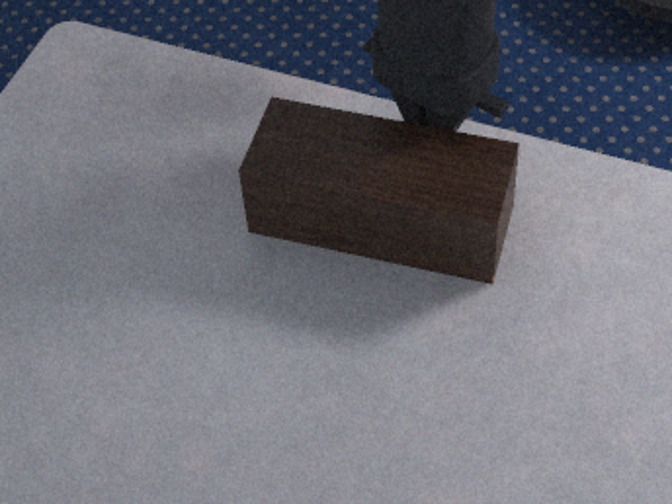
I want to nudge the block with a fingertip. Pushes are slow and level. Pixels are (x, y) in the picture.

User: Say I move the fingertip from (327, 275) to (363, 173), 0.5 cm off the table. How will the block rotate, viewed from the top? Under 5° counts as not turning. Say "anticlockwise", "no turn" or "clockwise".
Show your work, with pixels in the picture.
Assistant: In the picture, it goes mostly up.
The center of mass is at (380, 188). Projected to the push's height, it's at (380, 213).
The push's line passes left of the center of mass.
Pushing up, left of the center of mass, turns it clockwise.
Answer: clockwise
